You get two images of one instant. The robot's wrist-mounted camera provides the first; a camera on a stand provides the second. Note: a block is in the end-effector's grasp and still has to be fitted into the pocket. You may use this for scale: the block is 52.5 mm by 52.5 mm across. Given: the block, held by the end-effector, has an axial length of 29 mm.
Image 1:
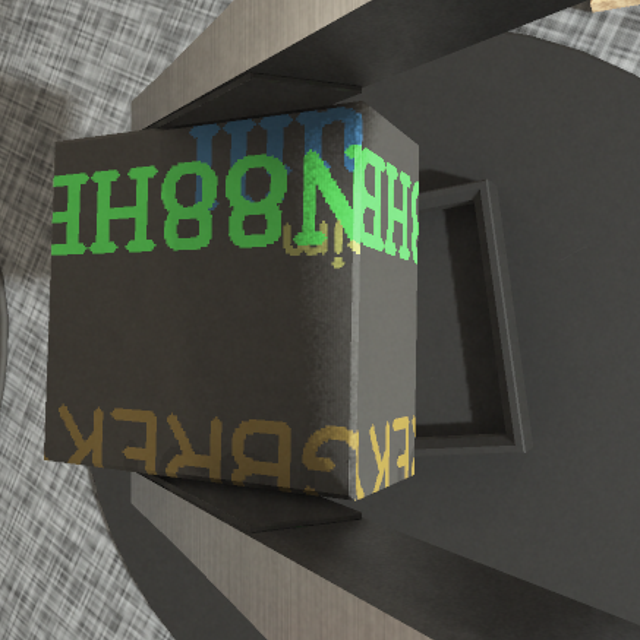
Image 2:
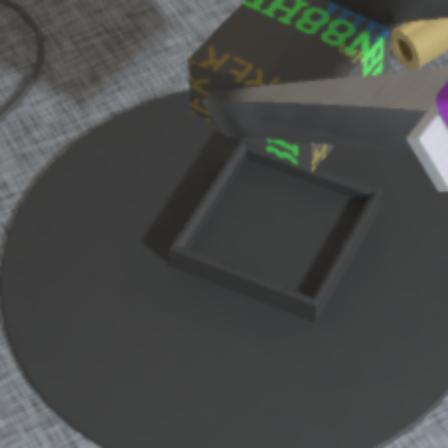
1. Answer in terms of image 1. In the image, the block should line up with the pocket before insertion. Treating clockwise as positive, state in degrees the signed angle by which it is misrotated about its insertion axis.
+8°
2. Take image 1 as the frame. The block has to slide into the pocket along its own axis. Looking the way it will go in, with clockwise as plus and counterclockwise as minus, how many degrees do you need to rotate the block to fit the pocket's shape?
-8°
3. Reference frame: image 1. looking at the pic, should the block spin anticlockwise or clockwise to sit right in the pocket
anticlockwise
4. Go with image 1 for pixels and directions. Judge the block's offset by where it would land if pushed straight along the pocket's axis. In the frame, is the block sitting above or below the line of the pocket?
Above
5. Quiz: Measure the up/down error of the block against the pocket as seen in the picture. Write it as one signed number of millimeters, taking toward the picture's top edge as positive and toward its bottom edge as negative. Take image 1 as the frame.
+5 mm
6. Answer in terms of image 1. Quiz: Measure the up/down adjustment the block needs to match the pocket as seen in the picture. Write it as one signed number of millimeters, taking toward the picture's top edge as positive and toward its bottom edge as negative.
-5 mm
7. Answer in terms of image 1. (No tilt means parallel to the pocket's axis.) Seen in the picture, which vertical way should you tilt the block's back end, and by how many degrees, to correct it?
Down, 2°
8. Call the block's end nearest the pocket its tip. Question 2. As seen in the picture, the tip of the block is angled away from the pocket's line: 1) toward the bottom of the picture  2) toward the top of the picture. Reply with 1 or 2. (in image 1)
1
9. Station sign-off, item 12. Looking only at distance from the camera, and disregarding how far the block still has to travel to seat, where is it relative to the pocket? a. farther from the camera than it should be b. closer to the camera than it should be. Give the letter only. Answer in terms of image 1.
b
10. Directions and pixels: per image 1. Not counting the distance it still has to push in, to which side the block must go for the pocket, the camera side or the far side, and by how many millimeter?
To the far side, 3 mm.
